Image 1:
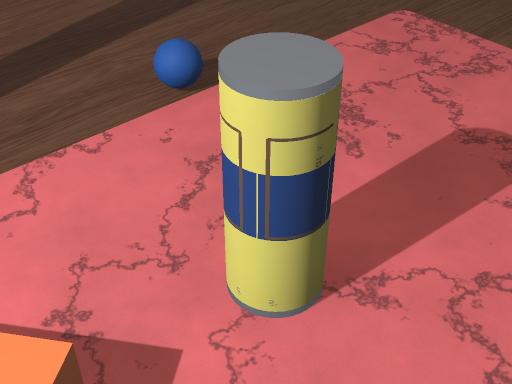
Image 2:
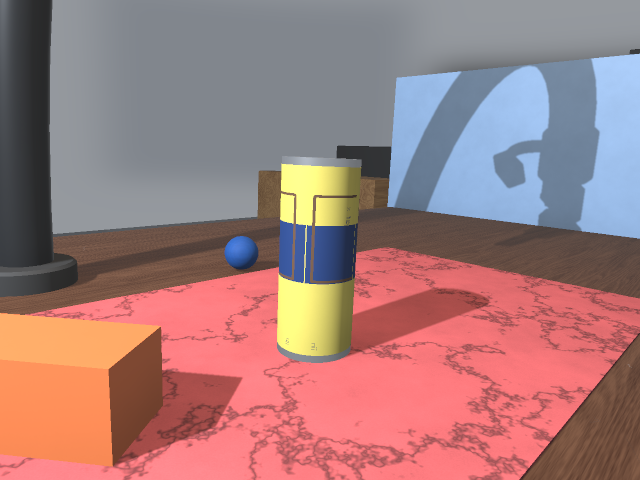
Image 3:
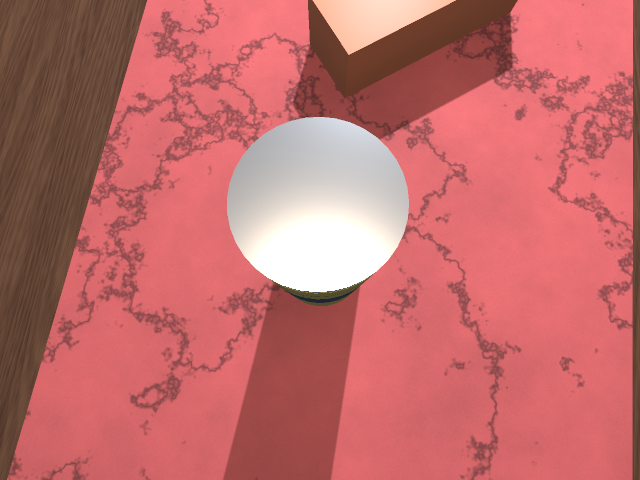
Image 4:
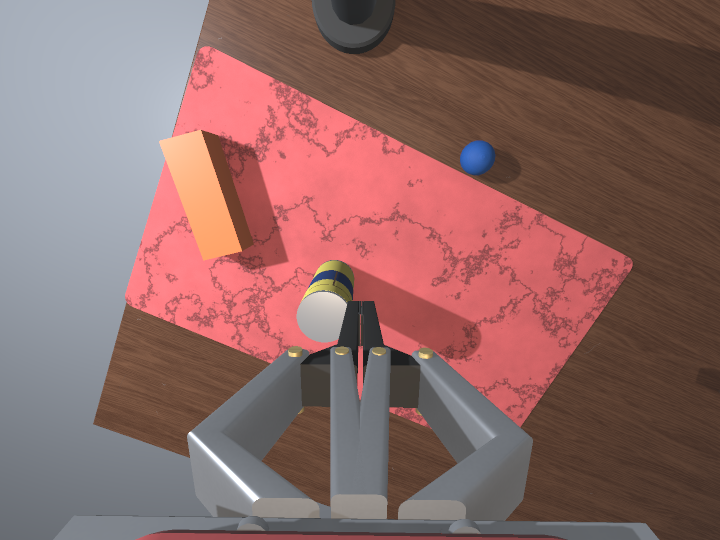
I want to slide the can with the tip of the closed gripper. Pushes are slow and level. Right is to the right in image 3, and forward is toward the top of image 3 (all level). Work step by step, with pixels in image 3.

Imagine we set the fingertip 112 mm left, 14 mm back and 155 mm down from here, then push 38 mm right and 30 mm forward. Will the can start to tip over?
Center of mass: (319, 243)
Path: (179, 312) to (309, 214)
The push is 127 mm up, and the edge of the base is 26 mm past the center of mass.
Tipping takes table friction over about 0.2, and most tables have more.
Answer: Yes
